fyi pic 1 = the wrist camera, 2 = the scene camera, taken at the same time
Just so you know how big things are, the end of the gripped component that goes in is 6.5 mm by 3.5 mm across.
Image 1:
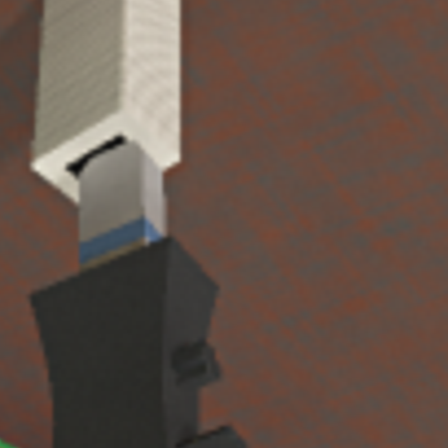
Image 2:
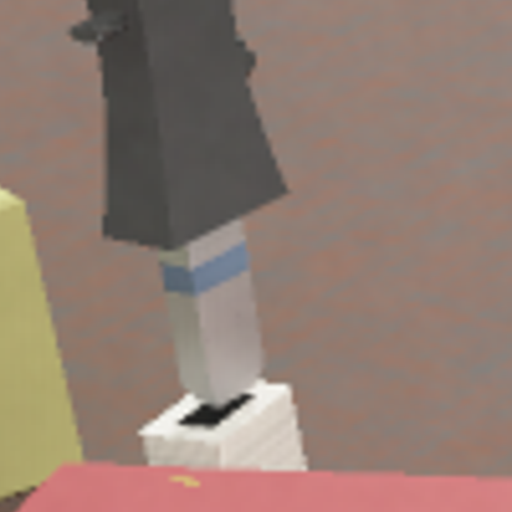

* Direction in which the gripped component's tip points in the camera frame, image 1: [-0.04, -0.72, 0.70]
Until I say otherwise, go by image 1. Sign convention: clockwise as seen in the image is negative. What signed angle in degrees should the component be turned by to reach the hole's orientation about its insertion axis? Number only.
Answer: 9
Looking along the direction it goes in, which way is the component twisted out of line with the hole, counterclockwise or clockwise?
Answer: It's twisted 9° clockwise out of line.
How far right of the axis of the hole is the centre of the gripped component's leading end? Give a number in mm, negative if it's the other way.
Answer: 1.3
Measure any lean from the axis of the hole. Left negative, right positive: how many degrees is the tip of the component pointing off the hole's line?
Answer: -2°
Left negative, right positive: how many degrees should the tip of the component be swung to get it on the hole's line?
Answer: 2°
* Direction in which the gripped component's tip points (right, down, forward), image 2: [0.10, 0.85, 0.52]
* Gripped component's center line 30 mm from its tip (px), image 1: (126, 428)
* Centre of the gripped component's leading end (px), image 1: (120, 156)
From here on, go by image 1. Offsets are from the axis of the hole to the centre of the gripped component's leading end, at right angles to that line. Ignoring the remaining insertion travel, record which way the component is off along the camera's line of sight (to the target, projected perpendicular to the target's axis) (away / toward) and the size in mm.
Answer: Toward, 1.3 mm
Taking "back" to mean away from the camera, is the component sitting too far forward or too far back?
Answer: too far forward
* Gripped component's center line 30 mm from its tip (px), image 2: (168, 45)
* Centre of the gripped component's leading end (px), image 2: (226, 394)
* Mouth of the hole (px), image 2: (216, 409)
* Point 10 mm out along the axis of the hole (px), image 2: (193, 298)
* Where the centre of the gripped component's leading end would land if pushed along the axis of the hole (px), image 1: (120, 152)
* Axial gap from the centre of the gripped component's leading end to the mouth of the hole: 0.5 mm
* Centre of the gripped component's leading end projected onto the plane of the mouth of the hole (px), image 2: (227, 400)
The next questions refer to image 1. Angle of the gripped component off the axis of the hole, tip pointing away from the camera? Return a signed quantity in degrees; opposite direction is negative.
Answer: 1
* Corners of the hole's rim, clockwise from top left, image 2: (173, 424), (219, 389), (258, 394), (212, 429)
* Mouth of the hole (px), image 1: (105, 161)
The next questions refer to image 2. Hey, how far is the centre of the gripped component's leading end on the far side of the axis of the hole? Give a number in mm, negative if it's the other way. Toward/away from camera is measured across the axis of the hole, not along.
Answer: 1.5
